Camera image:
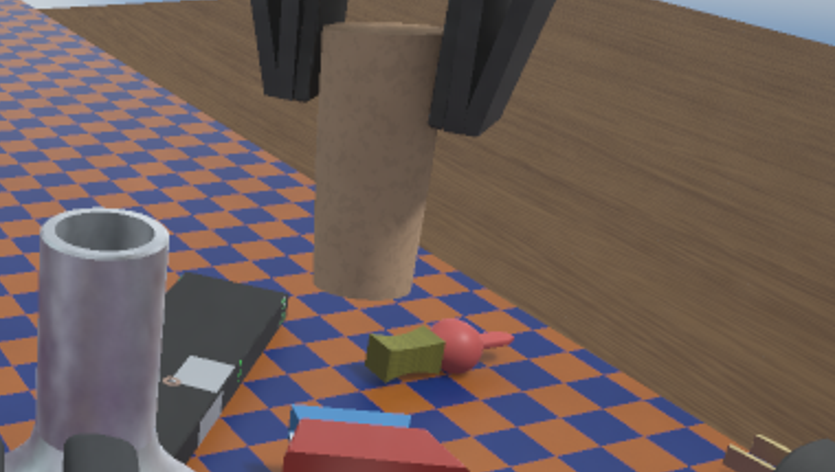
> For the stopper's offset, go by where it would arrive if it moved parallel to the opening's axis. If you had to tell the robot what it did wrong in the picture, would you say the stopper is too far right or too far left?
I'd say it's too far right.

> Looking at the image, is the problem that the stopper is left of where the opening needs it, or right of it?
It's right of it.

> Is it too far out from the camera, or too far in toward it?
Too far in toward the camera, 15 mm.

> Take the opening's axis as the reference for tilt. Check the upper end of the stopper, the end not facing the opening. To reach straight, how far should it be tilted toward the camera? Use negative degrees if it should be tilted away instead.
7.4°

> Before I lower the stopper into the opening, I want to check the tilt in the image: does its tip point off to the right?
Yes

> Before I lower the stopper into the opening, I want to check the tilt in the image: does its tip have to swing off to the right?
No
